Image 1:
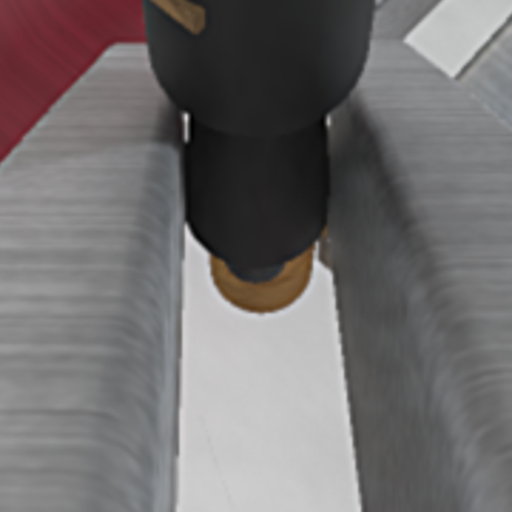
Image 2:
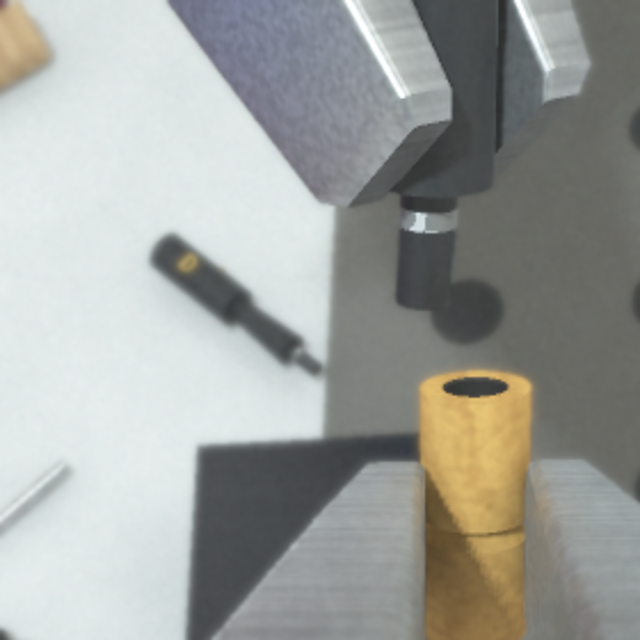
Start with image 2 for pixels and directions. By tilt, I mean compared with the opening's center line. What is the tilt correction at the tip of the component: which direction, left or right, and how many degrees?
Right, 4°
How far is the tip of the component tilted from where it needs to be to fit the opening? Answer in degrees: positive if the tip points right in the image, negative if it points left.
-4°
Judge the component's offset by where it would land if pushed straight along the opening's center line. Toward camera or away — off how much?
5.7 mm away from the camera.
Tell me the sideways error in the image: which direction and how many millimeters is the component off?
Left, 4.5 mm
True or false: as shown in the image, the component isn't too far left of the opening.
False
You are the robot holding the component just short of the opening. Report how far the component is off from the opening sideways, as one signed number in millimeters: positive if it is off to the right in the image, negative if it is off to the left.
-4.5 mm
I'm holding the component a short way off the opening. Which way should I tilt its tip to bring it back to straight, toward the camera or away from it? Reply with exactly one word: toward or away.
toward
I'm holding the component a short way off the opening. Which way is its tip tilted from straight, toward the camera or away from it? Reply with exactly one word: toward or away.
away
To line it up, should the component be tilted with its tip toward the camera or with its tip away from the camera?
Tilt it 5° with its tip toward the camera.
